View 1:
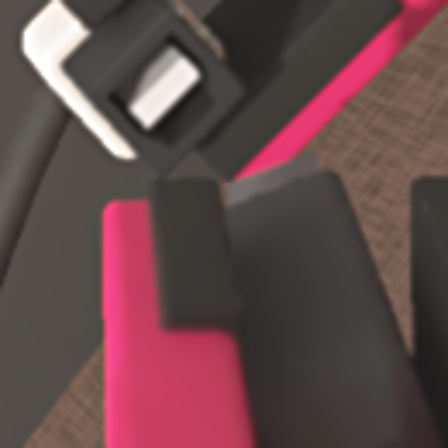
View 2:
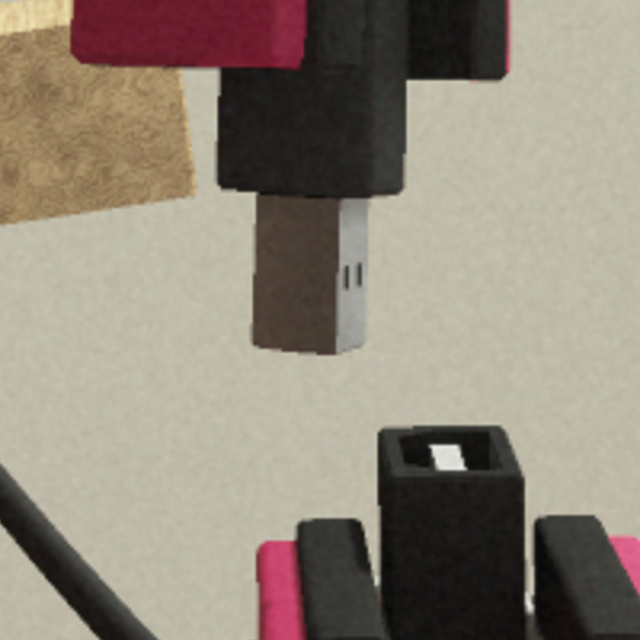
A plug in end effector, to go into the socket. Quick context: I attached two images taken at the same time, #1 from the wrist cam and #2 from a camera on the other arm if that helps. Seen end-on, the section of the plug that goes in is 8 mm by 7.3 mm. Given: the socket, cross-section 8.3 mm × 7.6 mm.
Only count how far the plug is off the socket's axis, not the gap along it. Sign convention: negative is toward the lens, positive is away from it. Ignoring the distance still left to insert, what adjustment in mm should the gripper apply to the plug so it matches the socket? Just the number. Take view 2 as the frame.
1.7
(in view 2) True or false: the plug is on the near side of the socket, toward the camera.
True
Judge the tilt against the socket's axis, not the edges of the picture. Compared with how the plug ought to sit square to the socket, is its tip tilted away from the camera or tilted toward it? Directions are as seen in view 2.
Toward it
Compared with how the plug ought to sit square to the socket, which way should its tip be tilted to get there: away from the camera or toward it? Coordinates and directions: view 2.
Away from the camera
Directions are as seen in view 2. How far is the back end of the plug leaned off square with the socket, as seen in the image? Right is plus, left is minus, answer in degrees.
2°
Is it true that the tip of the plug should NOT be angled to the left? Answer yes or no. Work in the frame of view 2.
yes
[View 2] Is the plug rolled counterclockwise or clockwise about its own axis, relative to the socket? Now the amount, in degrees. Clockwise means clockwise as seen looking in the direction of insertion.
Clockwise, 21°
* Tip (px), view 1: (285,206)
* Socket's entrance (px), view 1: (167,94)
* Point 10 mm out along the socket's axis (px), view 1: (194,121)
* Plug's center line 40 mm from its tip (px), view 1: (347,438)
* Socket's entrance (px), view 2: (448,449)
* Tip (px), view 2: (306,347)
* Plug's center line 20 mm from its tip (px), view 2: (313,91)
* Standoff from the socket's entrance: 8.7 mm
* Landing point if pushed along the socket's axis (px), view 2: (308,456)
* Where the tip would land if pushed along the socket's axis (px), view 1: (257,178)
